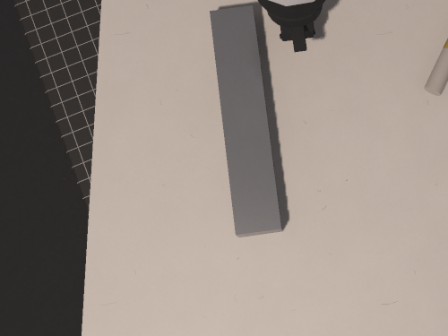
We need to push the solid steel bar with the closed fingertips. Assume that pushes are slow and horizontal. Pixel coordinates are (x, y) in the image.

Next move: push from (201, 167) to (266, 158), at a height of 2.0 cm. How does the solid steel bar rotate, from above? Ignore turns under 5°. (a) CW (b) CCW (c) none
b
